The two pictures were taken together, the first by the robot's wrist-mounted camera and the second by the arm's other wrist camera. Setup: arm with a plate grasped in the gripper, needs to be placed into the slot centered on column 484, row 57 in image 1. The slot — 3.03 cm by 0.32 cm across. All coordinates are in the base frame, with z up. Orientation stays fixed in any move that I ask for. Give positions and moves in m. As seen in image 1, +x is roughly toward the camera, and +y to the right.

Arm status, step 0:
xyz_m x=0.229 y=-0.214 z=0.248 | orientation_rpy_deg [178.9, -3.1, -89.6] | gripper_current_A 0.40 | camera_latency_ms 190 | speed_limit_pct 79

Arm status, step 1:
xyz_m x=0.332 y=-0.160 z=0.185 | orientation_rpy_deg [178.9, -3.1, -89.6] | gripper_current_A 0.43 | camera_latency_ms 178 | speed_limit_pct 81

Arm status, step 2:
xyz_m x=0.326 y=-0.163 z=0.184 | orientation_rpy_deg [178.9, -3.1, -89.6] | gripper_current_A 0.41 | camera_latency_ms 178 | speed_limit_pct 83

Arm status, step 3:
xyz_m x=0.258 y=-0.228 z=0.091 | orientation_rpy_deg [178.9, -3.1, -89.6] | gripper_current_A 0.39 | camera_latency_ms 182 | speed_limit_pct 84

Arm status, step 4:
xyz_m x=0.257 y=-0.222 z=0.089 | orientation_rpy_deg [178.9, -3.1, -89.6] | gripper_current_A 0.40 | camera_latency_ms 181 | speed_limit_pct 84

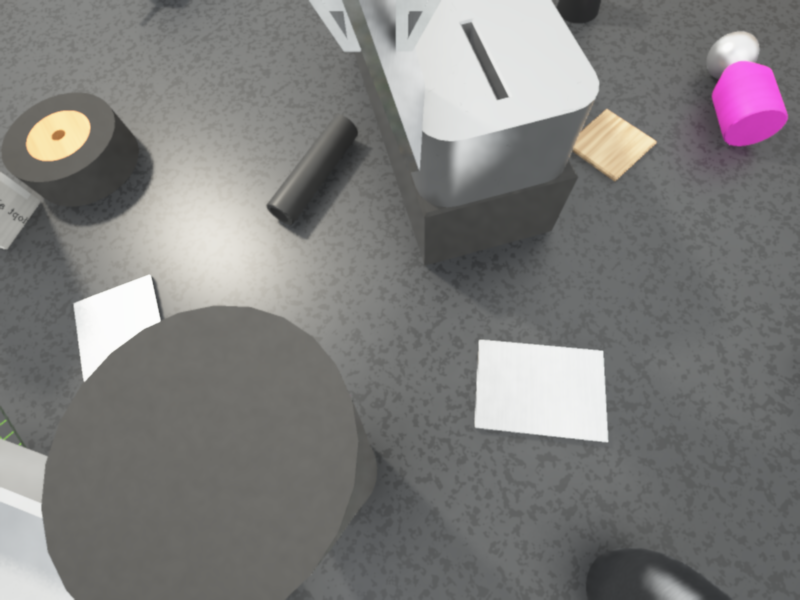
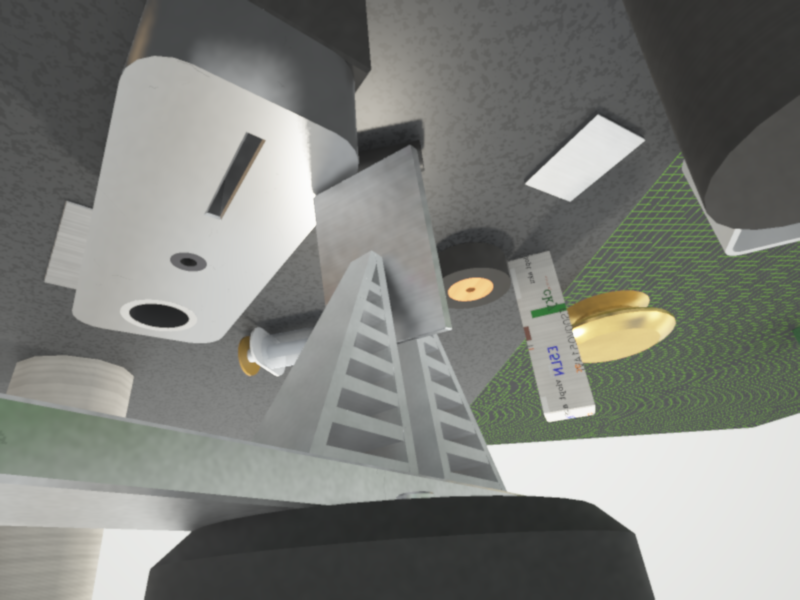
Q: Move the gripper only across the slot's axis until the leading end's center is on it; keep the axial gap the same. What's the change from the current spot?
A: x=-0.025 y=0.019 z=0.000
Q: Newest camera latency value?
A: 181 ms
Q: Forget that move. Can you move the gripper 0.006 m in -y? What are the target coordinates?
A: x=0.257 y=-0.228 z=0.089
